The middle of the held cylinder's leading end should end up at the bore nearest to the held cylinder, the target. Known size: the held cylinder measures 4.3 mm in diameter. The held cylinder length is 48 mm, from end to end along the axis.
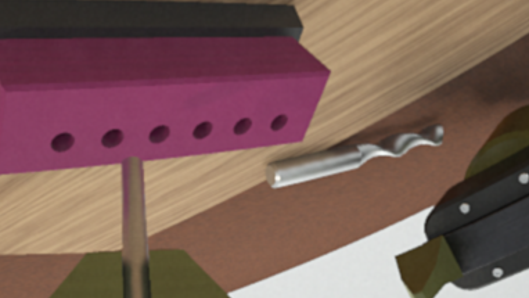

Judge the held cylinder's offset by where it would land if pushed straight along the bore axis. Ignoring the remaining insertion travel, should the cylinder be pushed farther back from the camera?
Yes.
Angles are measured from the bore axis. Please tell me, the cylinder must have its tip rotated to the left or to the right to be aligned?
To the left.
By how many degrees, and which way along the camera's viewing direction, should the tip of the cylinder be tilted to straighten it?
8° toward the camera
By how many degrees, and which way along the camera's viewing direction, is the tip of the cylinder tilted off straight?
8° away from the camera
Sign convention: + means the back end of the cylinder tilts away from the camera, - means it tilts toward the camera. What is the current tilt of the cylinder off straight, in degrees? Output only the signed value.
-8
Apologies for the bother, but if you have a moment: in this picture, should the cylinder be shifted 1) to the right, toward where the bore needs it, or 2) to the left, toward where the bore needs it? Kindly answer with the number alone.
2
